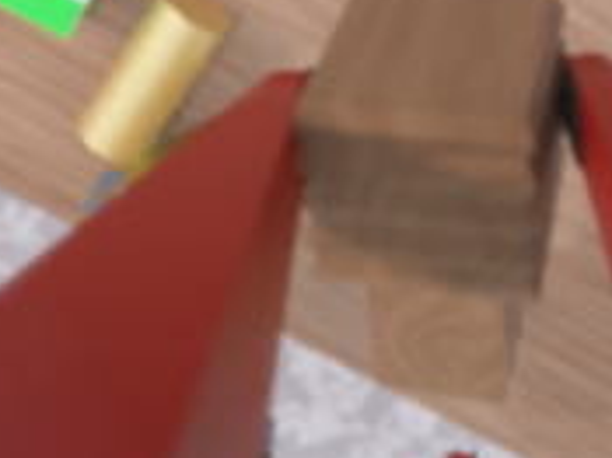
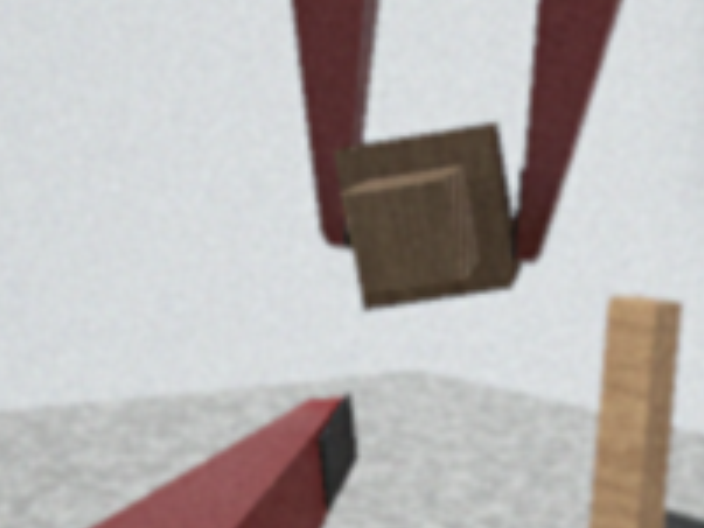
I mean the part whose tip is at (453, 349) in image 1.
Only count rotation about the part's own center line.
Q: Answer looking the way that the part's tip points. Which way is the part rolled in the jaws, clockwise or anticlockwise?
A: Clockwise
